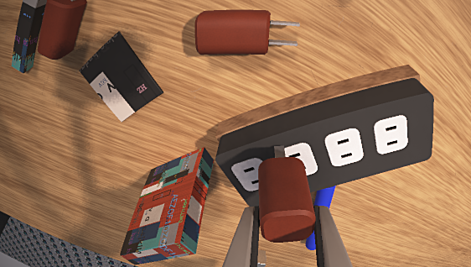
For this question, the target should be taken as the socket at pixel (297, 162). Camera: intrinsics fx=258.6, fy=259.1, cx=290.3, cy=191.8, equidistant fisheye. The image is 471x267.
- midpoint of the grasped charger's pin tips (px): [279, 154]
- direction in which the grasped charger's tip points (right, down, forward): [-0.11, -0.73, 0.68]
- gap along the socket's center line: 1.3 mm
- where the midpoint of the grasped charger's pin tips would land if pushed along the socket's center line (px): [279, 153]
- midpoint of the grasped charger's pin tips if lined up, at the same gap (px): [297, 163]
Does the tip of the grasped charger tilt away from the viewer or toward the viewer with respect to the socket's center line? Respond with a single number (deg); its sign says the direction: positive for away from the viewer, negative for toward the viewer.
+1
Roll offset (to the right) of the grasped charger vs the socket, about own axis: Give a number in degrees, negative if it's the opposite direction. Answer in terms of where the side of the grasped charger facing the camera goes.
+19
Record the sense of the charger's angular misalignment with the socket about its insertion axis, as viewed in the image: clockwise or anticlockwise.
clockwise
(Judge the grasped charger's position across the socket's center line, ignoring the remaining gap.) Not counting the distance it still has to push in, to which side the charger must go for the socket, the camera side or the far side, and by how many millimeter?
To the far side, 9.5 mm.
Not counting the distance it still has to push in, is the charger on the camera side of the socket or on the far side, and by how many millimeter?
On the camera side, 9.5 mm.
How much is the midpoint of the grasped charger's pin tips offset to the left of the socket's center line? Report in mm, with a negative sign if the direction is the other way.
+11.7
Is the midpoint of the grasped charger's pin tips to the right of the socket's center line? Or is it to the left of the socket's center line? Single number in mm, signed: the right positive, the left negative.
-11.7
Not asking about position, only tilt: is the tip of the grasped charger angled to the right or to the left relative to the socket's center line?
left
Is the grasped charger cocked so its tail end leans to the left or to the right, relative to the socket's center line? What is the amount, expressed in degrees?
right, 3°
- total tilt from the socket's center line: 3°
